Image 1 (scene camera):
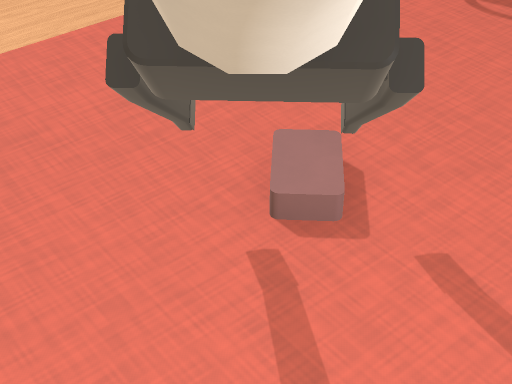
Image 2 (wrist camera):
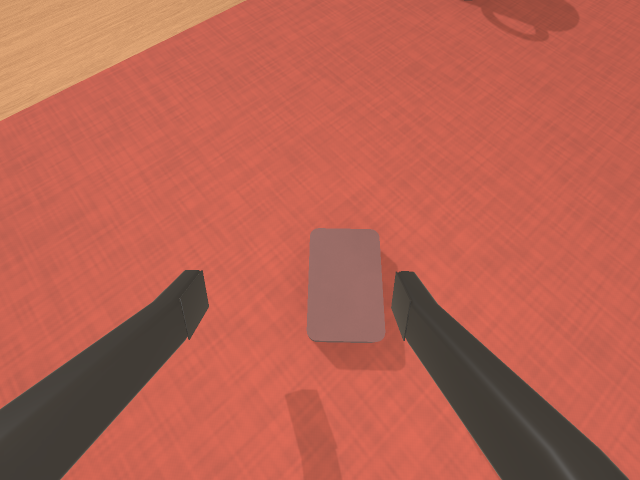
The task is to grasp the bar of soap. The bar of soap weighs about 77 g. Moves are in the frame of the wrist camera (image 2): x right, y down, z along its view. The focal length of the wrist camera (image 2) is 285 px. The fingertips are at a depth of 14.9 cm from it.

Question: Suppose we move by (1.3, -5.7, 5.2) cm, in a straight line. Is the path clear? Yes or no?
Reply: Yes

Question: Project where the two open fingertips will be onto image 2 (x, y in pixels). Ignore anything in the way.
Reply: (254, 195) and (392, 196)

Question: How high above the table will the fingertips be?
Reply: 4.4 cm
